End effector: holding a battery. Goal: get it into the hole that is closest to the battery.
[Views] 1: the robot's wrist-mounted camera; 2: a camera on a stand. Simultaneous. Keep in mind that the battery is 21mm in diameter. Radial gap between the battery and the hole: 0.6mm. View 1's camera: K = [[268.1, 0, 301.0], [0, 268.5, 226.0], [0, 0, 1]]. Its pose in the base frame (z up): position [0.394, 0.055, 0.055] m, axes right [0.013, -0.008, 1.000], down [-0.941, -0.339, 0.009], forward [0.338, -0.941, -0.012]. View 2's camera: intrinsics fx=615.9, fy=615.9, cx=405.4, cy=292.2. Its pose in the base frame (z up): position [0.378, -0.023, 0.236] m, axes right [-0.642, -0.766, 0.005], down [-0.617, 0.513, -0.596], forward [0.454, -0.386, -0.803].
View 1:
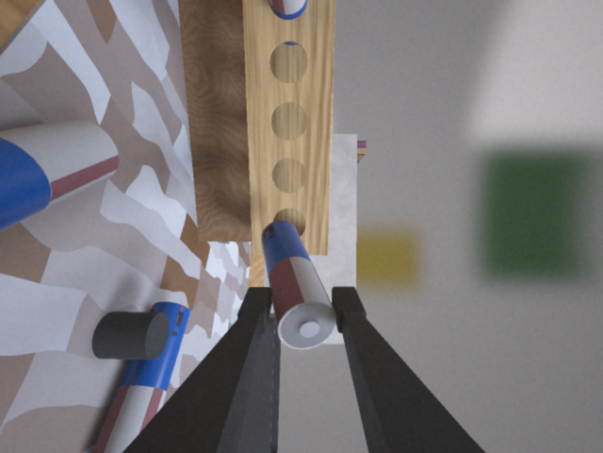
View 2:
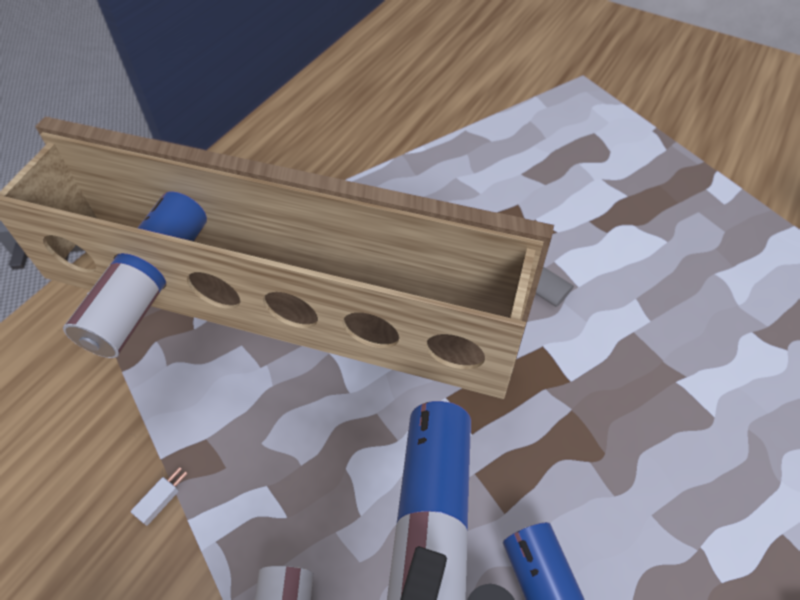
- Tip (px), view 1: [279, 237]
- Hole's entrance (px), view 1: [289, 224]
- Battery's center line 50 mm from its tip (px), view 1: [296, 290]
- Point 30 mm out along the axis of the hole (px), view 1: [285, 237]
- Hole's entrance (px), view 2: [455, 352]
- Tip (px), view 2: [440, 420]
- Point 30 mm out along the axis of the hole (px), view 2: [433, 426]
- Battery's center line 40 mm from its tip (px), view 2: [431, 529]
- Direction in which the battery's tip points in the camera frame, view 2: [0.11, -0.64, 0.76]
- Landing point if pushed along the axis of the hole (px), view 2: [457, 358]
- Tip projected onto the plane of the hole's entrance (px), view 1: [283, 226]
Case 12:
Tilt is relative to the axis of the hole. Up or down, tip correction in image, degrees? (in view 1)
Down 10.0°
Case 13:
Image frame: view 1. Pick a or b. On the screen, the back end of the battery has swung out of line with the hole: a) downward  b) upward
a
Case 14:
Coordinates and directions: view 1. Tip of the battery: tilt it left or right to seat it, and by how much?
Right by 13.0°
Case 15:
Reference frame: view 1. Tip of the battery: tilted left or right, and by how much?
Left by 13.0°
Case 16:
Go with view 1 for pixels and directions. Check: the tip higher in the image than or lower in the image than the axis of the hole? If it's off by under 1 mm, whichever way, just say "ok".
Lower
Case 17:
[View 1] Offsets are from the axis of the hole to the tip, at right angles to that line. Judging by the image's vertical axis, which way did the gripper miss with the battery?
Down
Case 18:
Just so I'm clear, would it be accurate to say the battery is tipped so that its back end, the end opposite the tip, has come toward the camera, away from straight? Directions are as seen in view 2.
Yes
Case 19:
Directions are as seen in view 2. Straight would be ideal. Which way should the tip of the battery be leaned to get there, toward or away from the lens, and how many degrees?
Toward the lens, 14.0°
